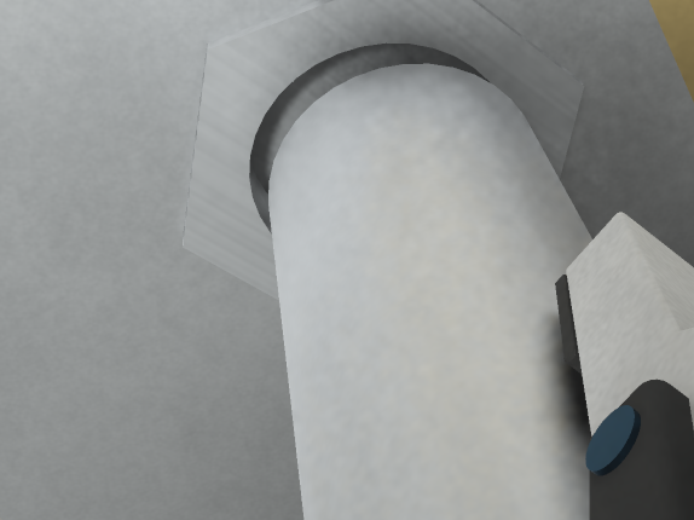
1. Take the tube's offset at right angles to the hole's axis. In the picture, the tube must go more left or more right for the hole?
More left
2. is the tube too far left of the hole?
no
